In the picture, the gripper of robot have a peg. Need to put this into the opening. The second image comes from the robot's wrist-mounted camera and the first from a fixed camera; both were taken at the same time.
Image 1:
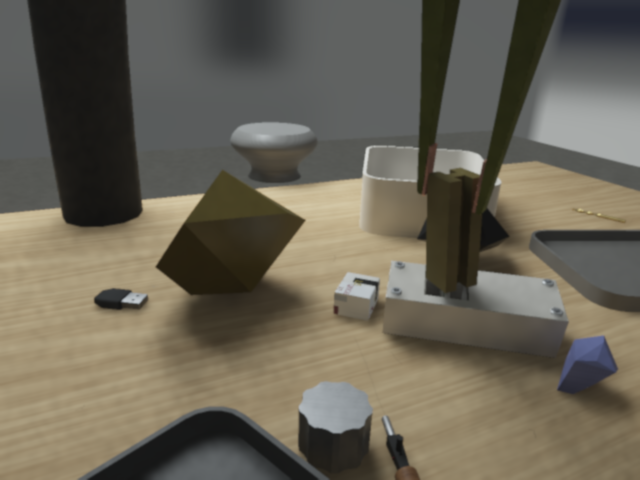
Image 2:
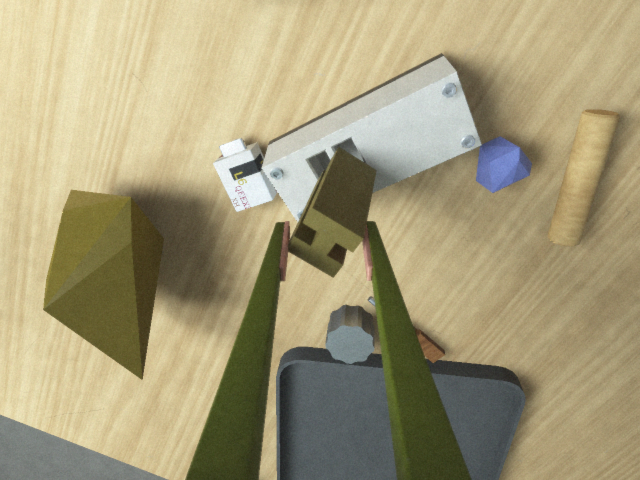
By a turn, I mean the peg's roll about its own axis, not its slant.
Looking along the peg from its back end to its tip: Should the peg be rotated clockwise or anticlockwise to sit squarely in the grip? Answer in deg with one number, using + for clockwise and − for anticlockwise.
-30.6
